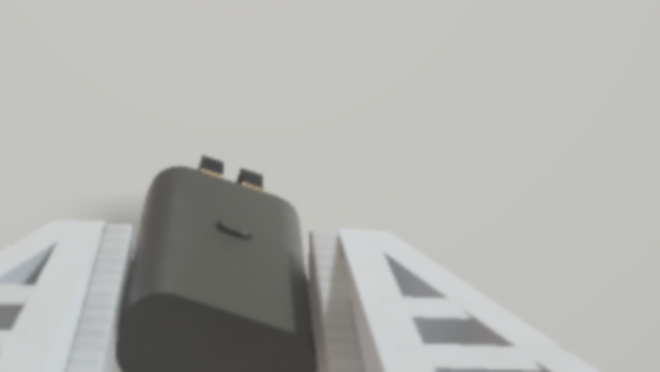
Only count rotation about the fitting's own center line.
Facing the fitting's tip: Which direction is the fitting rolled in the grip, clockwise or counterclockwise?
Counterclockwise
